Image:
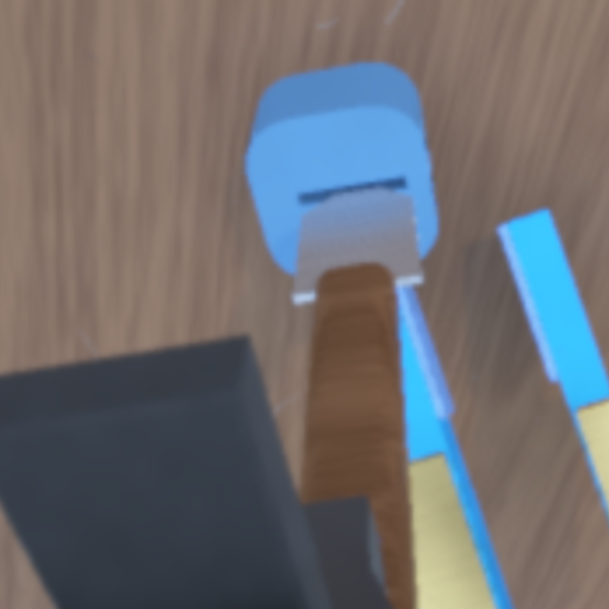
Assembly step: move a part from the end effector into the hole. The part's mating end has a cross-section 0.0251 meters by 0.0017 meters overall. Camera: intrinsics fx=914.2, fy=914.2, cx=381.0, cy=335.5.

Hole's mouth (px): x=352, y=191
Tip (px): x=357, y=192
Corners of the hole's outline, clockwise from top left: x=297, y=194, x=405, y=176, x=407, y=188, x=300, y=205
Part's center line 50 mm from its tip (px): x=357, y=315
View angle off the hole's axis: 28 deg
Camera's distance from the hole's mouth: 22.6 cm
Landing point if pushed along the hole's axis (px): x=357, y=168
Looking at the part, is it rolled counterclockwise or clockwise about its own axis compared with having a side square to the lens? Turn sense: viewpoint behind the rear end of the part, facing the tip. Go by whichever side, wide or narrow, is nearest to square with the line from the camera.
Counterclockwise
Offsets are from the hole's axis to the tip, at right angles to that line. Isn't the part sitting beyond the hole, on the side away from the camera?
No
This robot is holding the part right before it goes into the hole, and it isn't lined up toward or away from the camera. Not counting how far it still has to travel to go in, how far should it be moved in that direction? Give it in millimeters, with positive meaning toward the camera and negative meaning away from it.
-6.0 mm
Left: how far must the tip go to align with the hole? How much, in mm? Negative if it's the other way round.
1.2
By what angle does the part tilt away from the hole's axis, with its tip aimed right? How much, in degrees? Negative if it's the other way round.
0
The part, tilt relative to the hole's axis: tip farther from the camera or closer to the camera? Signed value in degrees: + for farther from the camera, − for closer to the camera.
2
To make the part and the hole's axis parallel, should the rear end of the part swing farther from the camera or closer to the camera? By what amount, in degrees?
Farther, 2 deg
